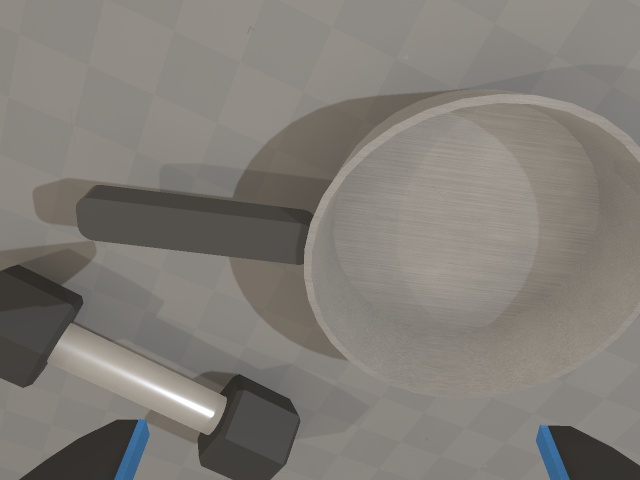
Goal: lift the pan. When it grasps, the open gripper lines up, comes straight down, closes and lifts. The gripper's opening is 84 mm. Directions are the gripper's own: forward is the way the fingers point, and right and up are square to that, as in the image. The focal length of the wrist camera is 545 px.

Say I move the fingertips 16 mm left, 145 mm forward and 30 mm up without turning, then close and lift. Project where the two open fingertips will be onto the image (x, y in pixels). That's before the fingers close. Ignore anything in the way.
[204, 102] and [404, 101]

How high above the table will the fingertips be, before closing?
28 mm

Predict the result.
A finger hits the pan on the way in.
